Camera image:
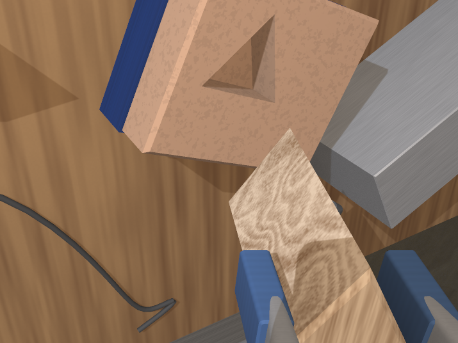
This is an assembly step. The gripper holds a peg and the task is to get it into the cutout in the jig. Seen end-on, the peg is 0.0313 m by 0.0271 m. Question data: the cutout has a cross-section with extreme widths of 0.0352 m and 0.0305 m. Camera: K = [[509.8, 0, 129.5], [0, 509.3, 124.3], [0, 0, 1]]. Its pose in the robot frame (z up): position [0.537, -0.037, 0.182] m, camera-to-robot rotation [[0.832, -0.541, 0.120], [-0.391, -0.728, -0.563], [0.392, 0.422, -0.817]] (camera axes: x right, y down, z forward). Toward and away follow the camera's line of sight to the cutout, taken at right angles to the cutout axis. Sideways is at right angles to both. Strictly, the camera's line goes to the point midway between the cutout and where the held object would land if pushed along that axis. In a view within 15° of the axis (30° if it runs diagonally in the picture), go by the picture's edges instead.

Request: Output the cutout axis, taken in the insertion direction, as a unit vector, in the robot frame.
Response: [0.00, 0.00, -1.00]
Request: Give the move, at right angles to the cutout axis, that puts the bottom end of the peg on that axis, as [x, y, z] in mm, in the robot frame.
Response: [18.6, 15.9, 0.0]
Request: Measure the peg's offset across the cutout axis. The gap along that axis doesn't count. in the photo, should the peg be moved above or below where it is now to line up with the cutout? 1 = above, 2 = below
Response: 1
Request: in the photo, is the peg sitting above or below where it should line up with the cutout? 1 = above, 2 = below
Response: 2
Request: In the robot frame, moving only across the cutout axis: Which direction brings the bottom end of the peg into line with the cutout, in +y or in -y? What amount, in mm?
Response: 15.9 mm +y
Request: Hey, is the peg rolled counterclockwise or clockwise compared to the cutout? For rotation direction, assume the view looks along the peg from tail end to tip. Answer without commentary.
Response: counterclockwise
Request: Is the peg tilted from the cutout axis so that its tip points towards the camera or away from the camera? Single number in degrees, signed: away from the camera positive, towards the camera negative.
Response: 18
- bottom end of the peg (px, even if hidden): (280, 176)
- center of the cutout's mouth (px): (251, 69)
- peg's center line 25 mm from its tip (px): (304, 228)
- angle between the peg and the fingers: 0 degrees
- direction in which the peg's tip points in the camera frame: [0.00, -0.47, 0.88]
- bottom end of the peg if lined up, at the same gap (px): (317, 106)
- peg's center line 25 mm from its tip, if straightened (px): (337, 222)
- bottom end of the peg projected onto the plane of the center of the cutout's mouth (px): (221, 129)
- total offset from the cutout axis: 24.5 mm
